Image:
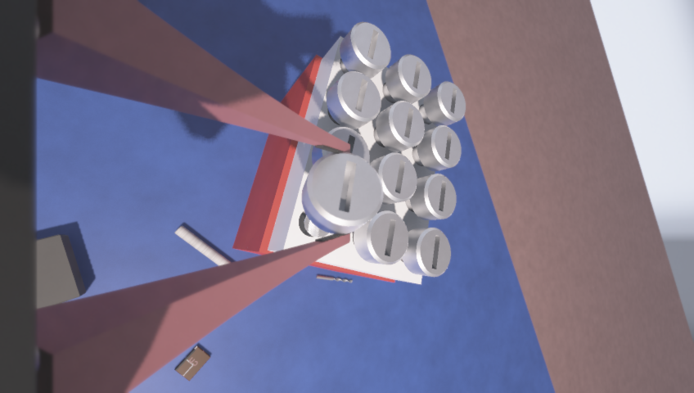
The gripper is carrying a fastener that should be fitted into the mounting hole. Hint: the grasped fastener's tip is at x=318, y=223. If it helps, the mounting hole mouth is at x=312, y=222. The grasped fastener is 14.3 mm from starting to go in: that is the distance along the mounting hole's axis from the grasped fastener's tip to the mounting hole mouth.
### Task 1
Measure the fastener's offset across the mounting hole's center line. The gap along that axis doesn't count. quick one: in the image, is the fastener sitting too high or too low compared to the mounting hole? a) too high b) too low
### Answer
b
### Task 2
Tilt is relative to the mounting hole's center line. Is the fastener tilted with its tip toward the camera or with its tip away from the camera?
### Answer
It's tilted 11° with its tip away from the camera.
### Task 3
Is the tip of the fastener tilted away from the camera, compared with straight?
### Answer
Yes
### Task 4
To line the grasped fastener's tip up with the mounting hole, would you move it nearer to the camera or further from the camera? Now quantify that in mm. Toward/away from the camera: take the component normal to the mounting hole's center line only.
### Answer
2 mm further
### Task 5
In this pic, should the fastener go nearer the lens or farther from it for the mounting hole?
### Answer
Farther
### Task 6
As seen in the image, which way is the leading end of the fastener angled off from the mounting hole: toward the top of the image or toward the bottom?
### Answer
bottom
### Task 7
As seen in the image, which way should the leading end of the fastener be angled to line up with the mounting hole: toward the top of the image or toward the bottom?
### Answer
top
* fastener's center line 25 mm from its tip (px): x=326, y=212
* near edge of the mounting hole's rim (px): x=298, y=224
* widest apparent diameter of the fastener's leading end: 26 px
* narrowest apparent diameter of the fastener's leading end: 25 px
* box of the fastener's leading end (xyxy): [305, 210, 331, 236]
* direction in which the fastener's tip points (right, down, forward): [-0.30, 0.35, 0.89]
